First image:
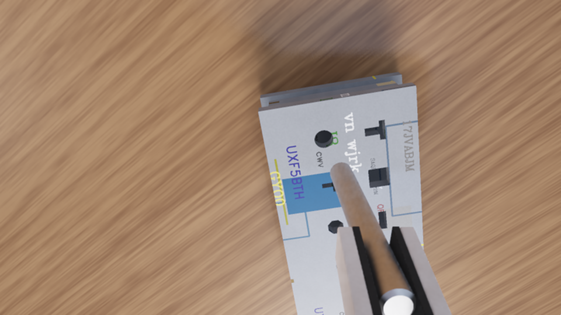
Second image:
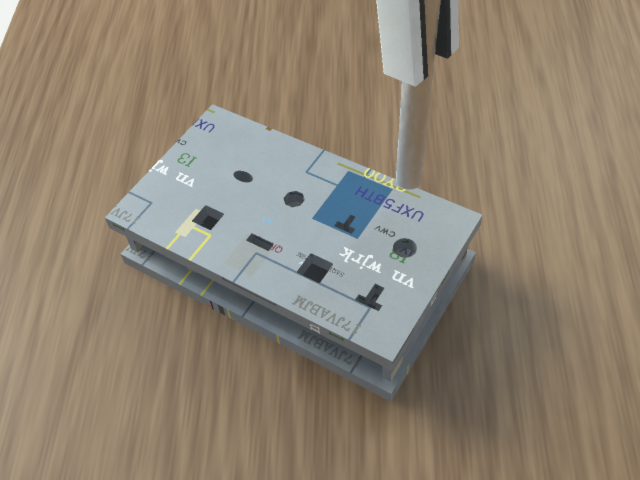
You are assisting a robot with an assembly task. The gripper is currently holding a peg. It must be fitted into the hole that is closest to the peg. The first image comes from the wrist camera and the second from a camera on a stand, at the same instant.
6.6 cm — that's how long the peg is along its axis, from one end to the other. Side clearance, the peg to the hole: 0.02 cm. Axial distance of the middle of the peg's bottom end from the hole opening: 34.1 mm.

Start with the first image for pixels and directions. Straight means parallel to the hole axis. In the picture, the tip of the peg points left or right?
left
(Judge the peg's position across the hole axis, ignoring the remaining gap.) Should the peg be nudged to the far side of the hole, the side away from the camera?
Yes
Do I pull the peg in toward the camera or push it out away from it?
Push it out away from the camera, 1 mm.
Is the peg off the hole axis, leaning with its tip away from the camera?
Yes
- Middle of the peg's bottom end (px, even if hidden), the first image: x=340, y=171
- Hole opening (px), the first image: x=323, y=139
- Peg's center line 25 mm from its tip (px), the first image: x=355, y=206
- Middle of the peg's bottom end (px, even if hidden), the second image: x=408, y=181
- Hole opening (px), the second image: x=404, y=247
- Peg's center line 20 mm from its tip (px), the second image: x=412, y=132
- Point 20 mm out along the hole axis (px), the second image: x=407, y=207
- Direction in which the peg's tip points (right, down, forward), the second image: [0.04, 0.56, 0.82]
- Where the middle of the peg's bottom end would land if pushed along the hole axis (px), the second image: x=404, y=253
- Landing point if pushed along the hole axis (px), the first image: x=328, y=136
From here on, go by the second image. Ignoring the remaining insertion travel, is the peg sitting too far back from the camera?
No.
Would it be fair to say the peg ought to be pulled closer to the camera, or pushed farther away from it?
pushed
